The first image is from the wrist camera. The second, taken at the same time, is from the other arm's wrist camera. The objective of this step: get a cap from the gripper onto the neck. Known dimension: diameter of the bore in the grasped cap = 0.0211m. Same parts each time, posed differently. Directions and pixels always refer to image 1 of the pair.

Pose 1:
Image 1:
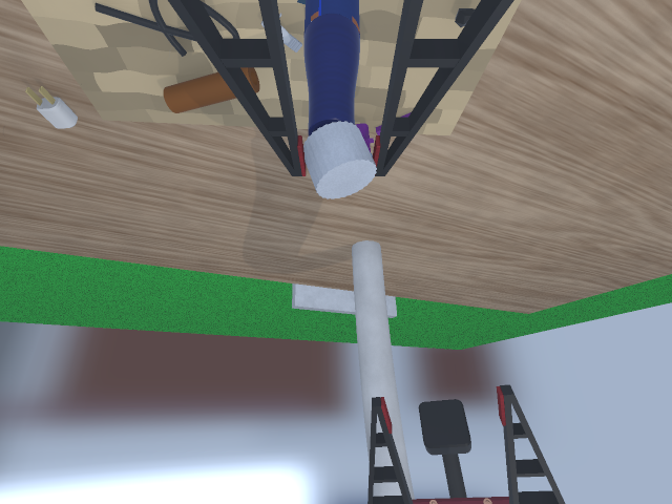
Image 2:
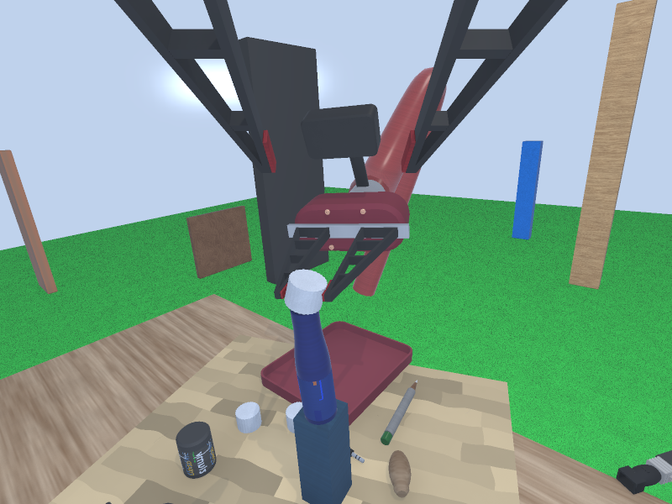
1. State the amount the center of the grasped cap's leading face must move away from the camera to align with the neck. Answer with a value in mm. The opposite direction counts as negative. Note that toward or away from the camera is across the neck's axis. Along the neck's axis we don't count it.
0
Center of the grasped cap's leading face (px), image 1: (331, 144)
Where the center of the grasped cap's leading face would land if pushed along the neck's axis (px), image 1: (331, 135)
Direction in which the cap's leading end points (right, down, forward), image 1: [-0.33, -0.88, 0.33]
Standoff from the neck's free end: 4 mm

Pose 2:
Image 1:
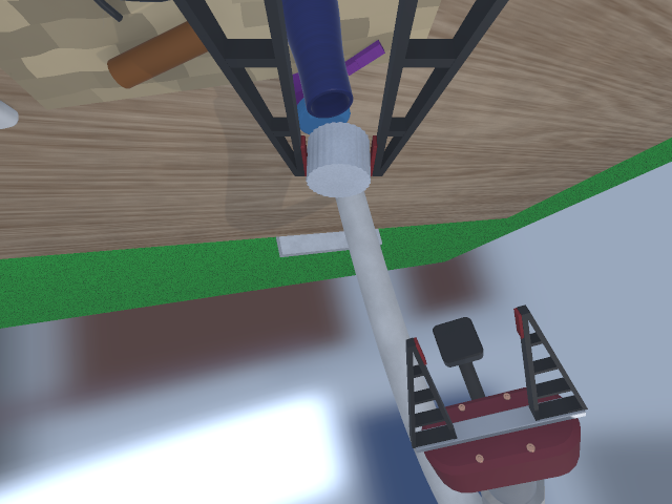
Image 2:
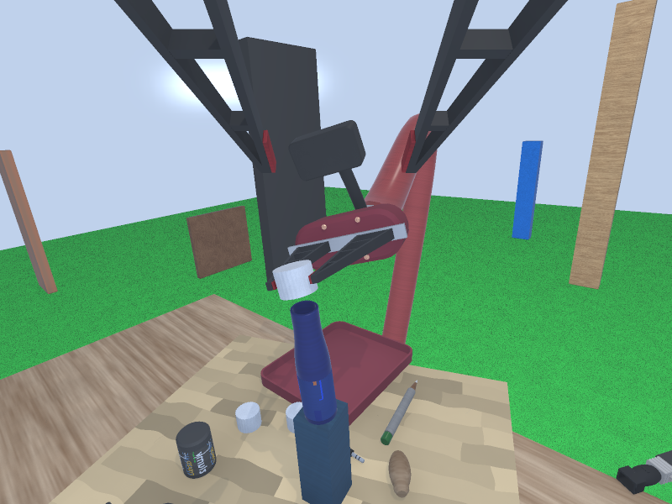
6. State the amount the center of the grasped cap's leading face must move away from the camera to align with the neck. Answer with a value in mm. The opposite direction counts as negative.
-5
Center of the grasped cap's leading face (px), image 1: (338, 143)
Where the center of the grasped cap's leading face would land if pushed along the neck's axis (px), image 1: (331, 111)
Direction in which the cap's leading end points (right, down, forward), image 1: [0.00, -0.94, 0.34]
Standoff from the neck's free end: 15 mm
